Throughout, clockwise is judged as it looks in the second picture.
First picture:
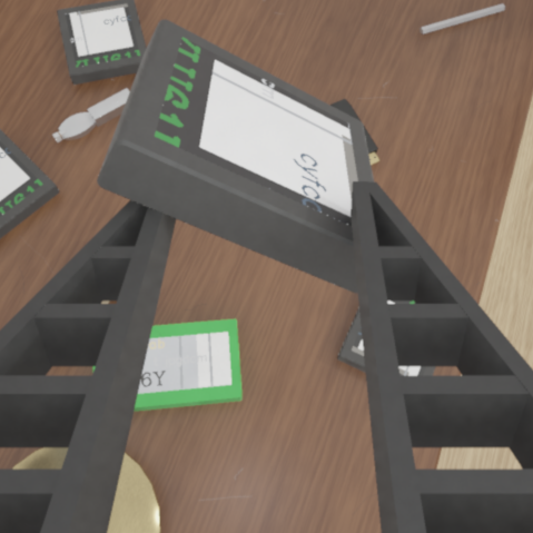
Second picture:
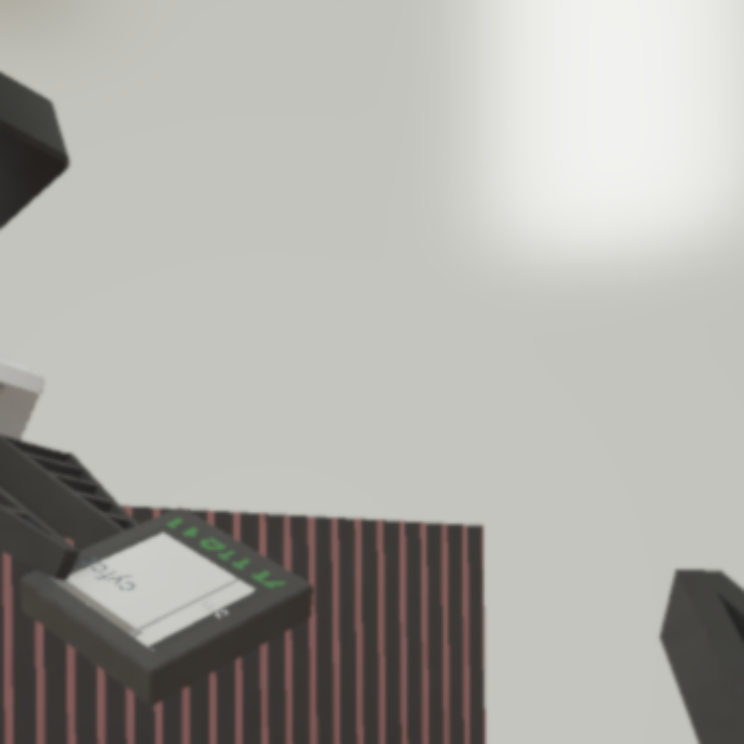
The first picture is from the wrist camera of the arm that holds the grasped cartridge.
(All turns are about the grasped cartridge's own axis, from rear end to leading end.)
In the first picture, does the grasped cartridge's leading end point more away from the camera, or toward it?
Away

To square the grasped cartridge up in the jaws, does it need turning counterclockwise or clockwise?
Clockwise

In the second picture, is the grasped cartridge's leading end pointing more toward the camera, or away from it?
Toward

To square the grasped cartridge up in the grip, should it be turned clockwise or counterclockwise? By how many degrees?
31° clockwise
